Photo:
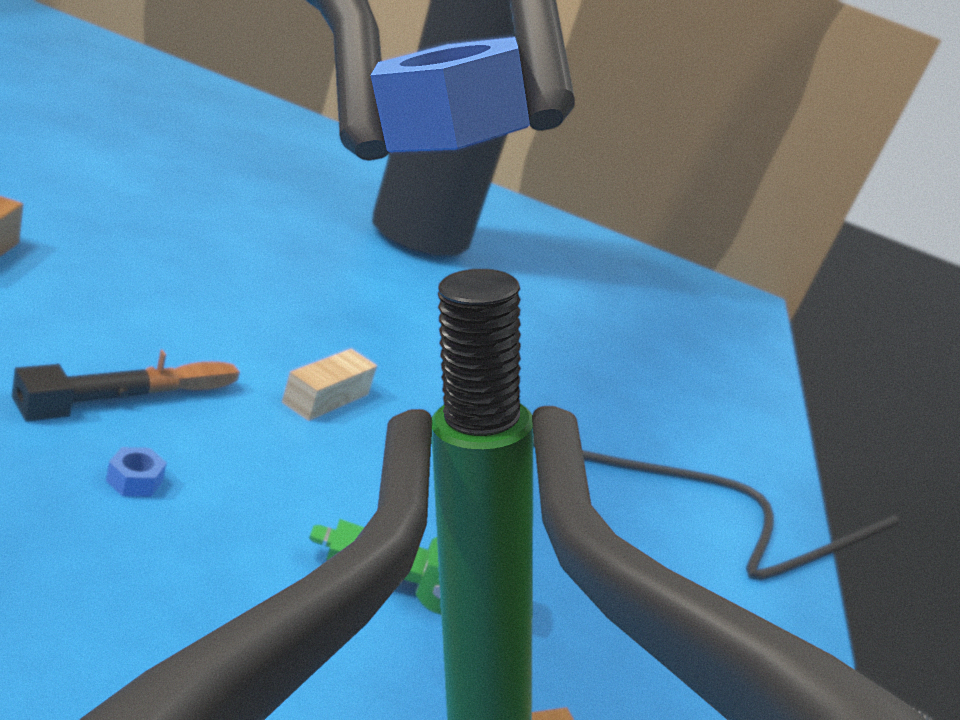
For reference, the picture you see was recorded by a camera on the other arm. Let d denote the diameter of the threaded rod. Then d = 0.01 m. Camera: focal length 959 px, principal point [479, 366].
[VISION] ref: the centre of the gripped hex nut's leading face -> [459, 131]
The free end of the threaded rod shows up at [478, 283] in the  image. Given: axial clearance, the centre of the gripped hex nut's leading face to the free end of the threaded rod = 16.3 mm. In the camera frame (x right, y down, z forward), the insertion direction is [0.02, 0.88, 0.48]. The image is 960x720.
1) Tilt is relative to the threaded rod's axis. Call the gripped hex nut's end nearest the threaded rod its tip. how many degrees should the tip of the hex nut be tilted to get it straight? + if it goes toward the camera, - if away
-3°
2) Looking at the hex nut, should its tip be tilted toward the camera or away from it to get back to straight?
away
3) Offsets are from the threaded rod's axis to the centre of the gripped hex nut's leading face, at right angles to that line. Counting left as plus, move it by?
-1.8 mm
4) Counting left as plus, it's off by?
1.8 mm
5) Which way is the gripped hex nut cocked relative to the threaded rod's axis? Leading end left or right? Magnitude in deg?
9 degrees right
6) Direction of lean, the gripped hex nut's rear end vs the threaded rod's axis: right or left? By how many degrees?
9 degrees left
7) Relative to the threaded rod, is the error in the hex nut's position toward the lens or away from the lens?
Away from the lens
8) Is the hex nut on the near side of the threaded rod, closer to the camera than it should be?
No
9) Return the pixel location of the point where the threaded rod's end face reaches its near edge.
[479, 300]
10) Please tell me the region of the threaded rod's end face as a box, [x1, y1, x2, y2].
[438, 267, 519, 300]
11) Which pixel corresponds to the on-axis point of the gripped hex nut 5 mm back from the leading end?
[451, 87]
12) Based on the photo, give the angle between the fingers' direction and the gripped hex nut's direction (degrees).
50
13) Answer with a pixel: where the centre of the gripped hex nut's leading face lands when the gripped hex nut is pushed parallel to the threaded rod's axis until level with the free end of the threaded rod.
[463, 263]
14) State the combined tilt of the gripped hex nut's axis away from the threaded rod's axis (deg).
9
